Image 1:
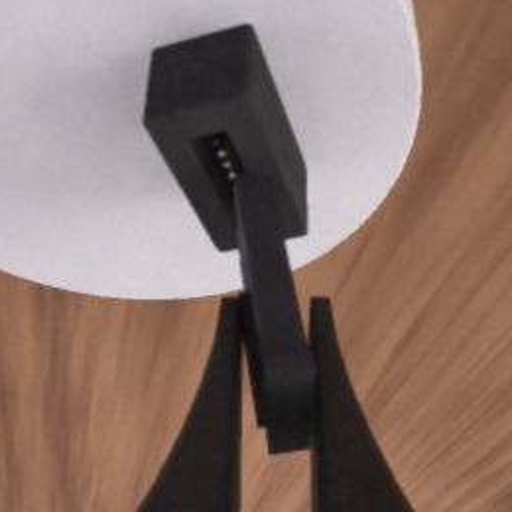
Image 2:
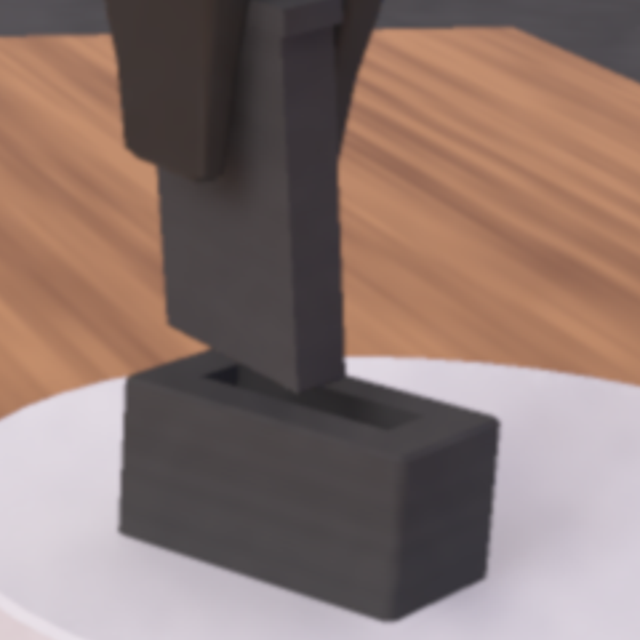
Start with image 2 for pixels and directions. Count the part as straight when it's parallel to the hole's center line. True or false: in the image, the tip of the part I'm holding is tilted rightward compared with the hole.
True
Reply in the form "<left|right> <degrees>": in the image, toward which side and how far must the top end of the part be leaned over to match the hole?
right 6
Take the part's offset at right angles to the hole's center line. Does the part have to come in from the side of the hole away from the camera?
Yes
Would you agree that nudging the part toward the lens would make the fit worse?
No
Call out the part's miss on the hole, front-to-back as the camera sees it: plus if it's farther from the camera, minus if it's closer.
+1.4 mm
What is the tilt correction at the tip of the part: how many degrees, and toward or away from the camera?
7° toward the camera
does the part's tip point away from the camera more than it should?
yes
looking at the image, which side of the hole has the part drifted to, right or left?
left
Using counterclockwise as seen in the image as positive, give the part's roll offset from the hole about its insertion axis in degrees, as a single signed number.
-17
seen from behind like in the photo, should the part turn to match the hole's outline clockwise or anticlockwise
anticlockwise
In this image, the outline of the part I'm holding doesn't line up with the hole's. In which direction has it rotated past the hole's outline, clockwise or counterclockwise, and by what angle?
Clockwise, 17°.
